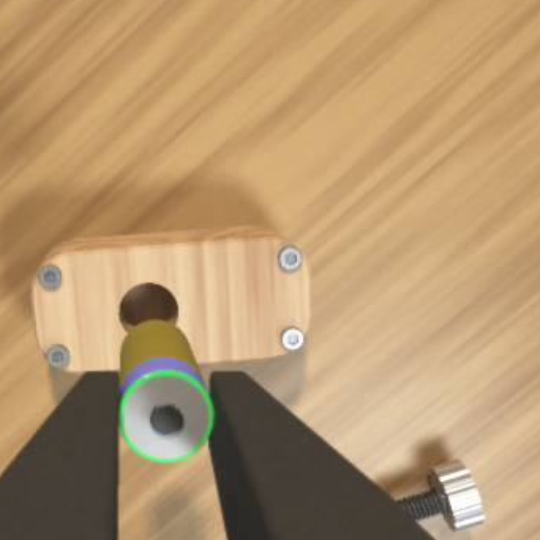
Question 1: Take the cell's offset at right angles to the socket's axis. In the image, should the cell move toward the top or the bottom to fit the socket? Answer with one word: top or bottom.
bottom

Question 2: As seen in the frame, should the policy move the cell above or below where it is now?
Below

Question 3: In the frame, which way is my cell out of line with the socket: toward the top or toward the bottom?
top

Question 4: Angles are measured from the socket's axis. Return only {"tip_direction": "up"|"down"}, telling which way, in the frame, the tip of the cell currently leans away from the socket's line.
{"tip_direction": "down"}
